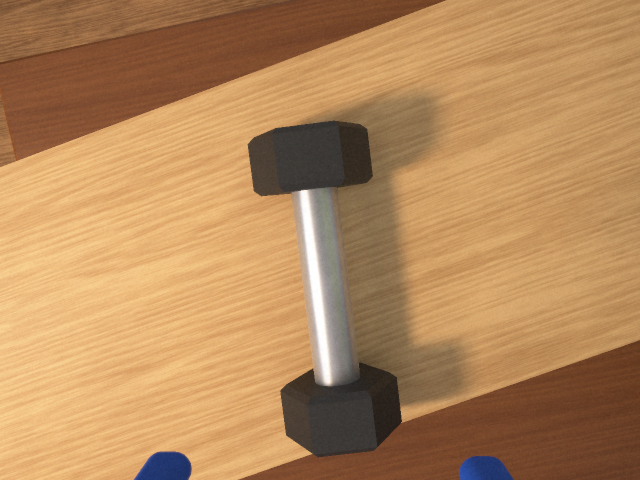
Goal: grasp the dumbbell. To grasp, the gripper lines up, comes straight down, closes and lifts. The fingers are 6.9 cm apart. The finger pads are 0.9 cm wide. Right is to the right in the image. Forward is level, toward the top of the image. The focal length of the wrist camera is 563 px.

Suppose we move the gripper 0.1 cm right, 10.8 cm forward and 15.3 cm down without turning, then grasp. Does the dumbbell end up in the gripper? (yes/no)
no
